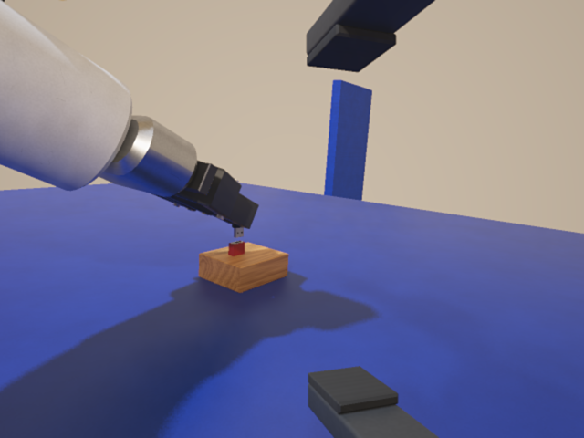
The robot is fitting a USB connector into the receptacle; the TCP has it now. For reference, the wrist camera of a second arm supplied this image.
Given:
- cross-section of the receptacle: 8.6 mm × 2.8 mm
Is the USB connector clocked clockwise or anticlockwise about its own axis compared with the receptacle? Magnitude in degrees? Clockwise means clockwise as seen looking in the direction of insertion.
Hard to tell from this view: somewhere between 10.0 degrees clockwise and 30.0 degrees anticlockwise. I'd look again from closer, or from another side.

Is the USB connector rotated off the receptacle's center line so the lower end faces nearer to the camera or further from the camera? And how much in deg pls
Nearer, 3.6 degrees

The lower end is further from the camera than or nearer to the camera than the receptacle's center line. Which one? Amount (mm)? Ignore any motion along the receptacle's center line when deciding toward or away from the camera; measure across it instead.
Unclear from this view: somewhere between 9 mm nearer and 3 mm further. A closer look or another angle would help.
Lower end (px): x=238, y=237
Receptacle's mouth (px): x=236, y=242
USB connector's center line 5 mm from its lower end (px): x=238, y=230
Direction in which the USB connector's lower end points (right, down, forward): [-0.03, 0.99, 0.14]
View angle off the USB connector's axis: 79.3 degrees
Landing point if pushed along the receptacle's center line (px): x=238, y=243
